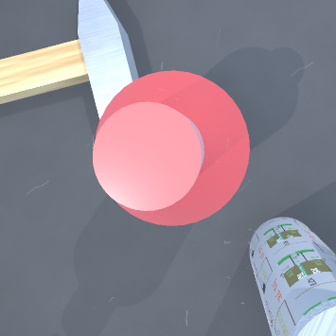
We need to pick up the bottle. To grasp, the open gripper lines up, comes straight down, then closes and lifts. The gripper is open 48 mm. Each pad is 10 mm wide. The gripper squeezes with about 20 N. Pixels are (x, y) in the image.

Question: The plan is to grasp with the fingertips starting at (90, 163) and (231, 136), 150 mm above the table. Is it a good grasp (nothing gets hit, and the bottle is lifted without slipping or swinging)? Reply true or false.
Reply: true
